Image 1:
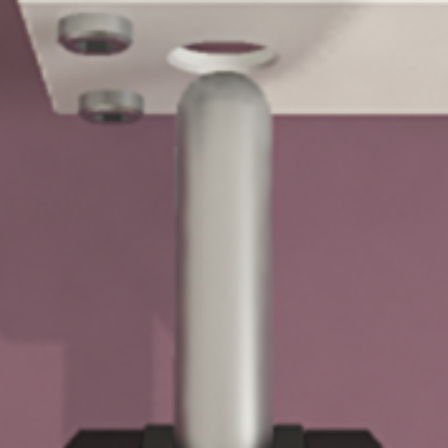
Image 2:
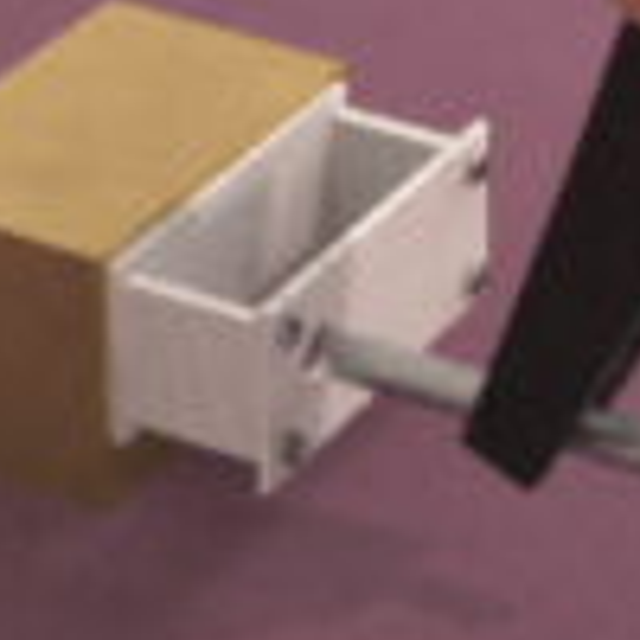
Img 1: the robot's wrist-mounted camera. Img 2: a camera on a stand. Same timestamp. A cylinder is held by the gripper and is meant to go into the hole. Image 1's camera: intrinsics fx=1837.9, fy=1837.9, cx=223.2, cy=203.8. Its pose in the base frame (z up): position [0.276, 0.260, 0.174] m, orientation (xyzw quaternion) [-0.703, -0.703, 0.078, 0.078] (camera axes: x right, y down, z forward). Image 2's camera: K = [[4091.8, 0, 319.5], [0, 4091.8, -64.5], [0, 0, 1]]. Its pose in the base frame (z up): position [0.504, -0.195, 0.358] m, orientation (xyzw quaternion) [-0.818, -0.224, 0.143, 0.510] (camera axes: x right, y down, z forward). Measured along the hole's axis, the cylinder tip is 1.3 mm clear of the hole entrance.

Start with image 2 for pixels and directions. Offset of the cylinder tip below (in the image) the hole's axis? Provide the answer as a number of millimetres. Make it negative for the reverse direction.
-0.1
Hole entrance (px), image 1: [223, 58]
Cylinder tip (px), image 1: [223, 73]
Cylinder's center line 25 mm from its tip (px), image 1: [223, 378]
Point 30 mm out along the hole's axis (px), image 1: [223, 425]
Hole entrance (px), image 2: [320, 349]
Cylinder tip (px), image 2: [327, 351]
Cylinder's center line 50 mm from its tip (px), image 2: [622, 442]
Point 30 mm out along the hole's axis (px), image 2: [494, 403]
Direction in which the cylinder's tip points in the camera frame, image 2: [-0.86, -0.22, 0.46]
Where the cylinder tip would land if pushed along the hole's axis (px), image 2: [320, 348]
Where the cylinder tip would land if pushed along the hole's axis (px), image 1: [223, 57]
